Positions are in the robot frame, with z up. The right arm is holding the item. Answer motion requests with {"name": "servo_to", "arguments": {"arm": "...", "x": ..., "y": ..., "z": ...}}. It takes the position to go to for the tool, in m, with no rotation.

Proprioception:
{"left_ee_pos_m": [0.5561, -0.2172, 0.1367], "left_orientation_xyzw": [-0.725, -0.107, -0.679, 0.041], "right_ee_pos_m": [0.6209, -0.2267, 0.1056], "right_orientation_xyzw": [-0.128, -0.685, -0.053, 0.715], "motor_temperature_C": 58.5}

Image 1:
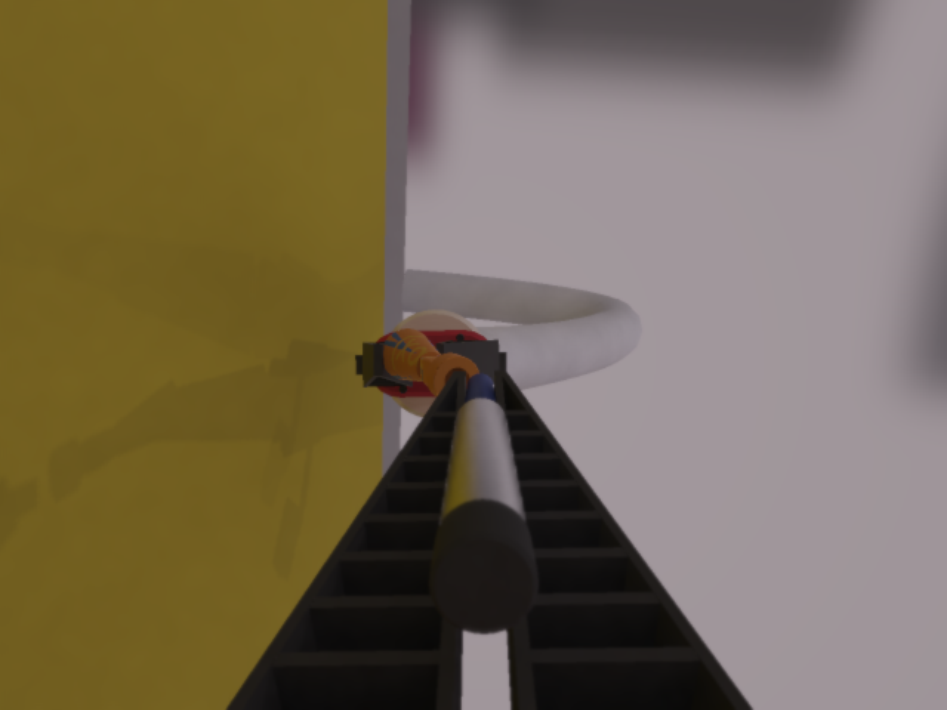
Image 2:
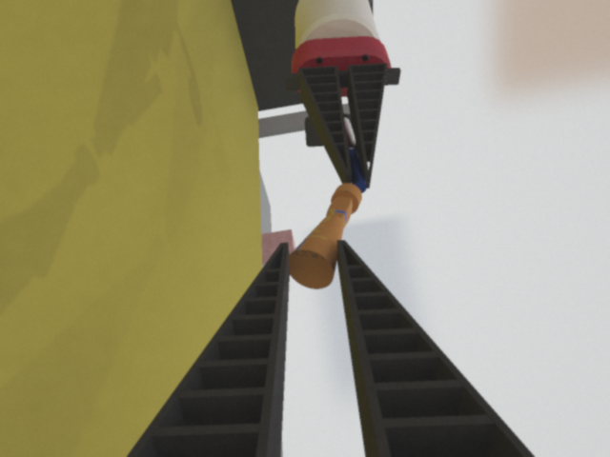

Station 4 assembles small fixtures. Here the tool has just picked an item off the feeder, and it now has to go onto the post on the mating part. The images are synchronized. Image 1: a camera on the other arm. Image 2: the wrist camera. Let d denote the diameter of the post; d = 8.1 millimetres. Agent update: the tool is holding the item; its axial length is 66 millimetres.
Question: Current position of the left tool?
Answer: [0.5561, -0.2172, 0.1367]
